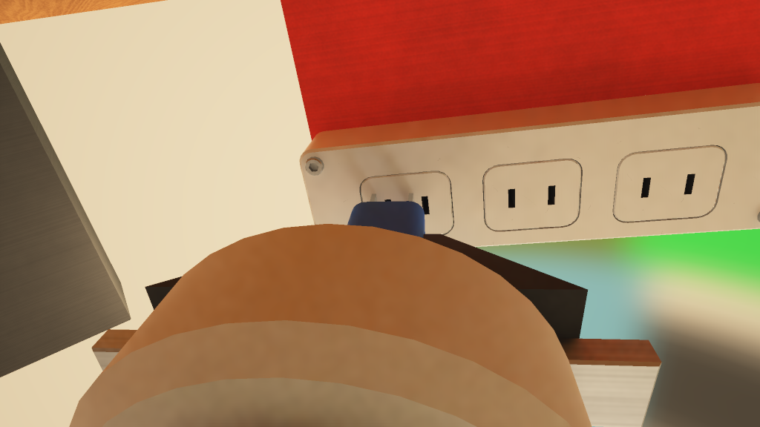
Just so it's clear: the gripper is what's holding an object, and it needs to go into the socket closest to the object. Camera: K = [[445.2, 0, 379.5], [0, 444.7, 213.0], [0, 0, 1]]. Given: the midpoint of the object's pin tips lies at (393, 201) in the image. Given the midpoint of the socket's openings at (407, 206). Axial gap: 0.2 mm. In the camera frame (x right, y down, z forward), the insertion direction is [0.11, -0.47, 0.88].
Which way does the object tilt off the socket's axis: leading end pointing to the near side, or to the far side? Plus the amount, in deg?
0°

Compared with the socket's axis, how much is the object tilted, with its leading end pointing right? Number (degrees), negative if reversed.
0

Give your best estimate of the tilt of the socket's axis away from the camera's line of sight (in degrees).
27

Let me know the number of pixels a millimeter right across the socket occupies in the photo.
2.9

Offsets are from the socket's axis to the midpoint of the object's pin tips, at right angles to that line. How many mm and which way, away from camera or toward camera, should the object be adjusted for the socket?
1.5 mm away from the camera.

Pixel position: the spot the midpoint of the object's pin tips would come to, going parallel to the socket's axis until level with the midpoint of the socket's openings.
(393, 201)

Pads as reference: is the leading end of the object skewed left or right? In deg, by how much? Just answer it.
0°

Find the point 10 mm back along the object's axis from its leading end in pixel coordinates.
(390, 214)

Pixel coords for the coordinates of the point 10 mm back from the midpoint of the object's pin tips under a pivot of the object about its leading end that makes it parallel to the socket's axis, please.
(390, 214)

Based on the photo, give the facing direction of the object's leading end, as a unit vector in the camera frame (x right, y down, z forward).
[0.11, -0.47, 0.88]

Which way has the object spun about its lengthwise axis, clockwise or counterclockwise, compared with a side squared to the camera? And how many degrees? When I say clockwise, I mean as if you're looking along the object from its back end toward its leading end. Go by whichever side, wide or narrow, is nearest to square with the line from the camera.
12° counterclockwise
